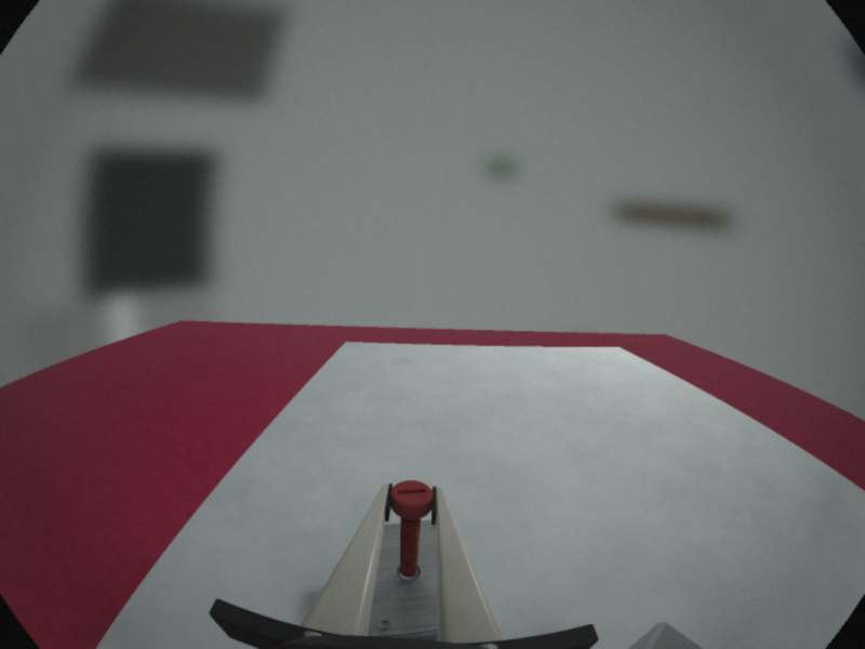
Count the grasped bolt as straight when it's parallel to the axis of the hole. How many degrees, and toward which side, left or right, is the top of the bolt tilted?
2 degrees, right
